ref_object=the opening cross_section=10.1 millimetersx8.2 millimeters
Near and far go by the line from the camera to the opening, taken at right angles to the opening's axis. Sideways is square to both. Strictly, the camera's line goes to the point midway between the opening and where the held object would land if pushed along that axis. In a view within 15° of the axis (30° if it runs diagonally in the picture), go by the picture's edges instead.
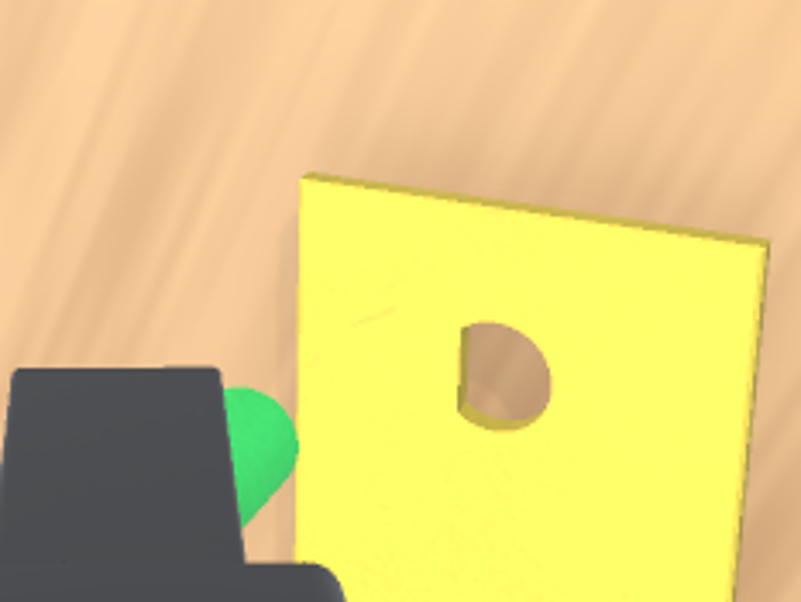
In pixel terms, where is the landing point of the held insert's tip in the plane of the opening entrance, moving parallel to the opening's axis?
(354, 335)
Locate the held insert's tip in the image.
(246, 438)
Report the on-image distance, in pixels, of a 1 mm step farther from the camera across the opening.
10.2
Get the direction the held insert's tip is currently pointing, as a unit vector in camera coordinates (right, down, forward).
[0.39, -0.23, 0.90]
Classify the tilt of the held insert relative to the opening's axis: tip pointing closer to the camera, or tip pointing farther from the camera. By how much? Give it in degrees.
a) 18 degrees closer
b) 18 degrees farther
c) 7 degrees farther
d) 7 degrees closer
c
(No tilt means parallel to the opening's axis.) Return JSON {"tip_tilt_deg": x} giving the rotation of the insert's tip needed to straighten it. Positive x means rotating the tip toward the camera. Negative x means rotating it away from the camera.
{"tip_tilt_deg": 7}
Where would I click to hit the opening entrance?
(494, 377)
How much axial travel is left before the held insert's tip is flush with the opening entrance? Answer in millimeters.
23 mm
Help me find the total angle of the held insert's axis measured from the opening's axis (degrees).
7
